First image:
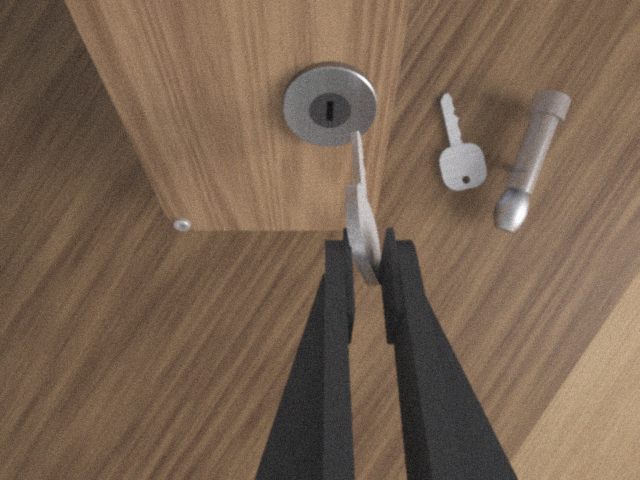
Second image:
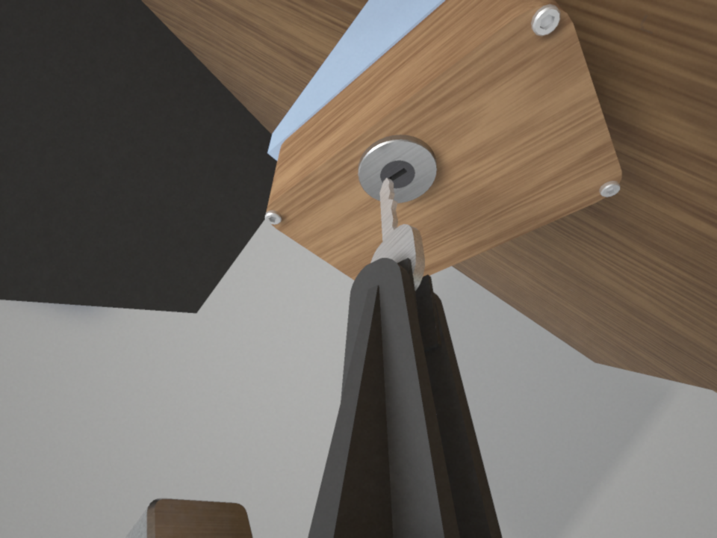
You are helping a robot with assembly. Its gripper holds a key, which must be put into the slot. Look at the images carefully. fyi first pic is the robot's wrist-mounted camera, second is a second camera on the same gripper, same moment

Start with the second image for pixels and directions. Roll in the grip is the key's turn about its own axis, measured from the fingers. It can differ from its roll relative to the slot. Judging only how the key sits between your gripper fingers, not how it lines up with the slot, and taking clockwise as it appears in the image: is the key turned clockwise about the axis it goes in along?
No
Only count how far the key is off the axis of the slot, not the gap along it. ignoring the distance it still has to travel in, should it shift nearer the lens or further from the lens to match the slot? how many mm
further from the lens, 7 mm
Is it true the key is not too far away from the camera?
Yes
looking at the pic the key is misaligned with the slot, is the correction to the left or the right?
to the right
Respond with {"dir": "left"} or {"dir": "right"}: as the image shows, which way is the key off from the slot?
{"dir": "left"}
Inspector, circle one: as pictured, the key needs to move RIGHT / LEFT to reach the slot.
Right
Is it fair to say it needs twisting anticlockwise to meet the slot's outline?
No
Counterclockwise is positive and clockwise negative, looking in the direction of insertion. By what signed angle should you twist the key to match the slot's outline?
-19.2°
